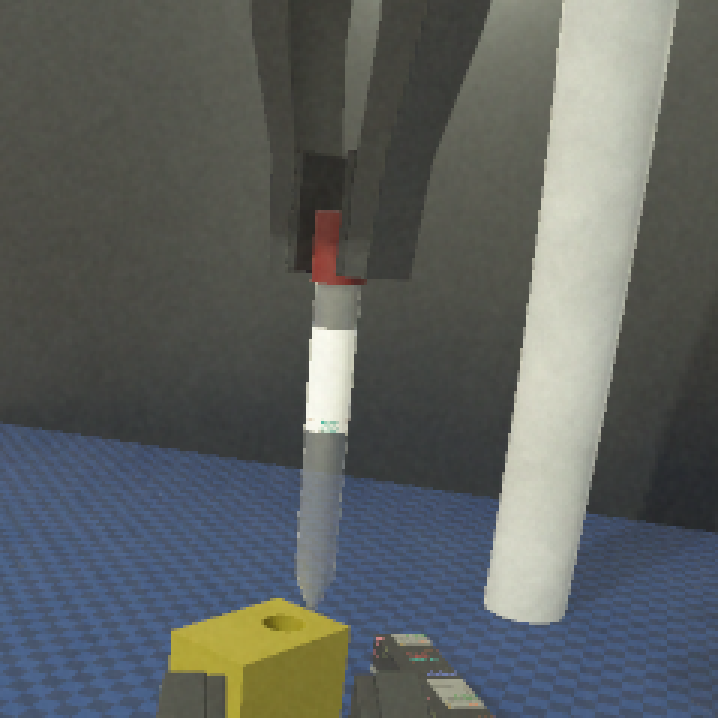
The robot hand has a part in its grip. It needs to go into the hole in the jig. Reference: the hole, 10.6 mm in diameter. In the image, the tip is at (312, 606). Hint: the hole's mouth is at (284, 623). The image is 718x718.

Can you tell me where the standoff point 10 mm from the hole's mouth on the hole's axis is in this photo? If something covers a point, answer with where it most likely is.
(287, 584)
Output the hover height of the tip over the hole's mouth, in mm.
6
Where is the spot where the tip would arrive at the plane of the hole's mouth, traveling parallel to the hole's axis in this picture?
(310, 631)
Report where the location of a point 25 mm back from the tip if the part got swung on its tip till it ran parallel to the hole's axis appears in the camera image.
(322, 504)
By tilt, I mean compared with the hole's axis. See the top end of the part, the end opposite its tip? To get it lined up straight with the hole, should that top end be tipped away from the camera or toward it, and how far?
Away from the camera, 2 degrees.
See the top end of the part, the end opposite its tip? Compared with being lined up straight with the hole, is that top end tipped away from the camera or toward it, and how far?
Toward the camera, 2 degrees.
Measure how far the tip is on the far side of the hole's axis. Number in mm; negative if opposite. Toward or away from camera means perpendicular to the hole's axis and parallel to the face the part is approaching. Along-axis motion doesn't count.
-4
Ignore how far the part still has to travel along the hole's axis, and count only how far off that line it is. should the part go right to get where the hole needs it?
no
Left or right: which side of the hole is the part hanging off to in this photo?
right
